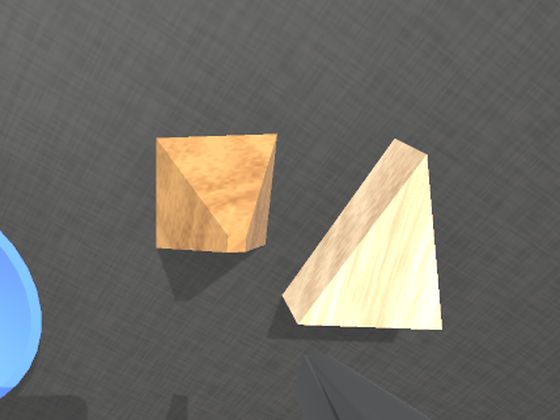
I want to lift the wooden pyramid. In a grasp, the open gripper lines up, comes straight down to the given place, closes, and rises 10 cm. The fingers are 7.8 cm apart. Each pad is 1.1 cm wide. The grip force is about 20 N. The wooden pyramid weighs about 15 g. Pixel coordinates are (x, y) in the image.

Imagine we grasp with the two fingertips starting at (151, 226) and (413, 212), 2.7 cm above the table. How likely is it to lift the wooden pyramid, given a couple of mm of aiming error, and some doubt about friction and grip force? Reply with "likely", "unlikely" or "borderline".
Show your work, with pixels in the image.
Way in: clear.
The fingers overlap it by 1.5 cm from their tips.
Width at the pads: 1.7 cm
Once gripped, the pads press on it about 20° from head-on.
Weight: about 15 g
Center of mass: (219, 206), 0.1 cm horizontally from the middle of where it's gripped
The pads can hold that.
Answer: likely
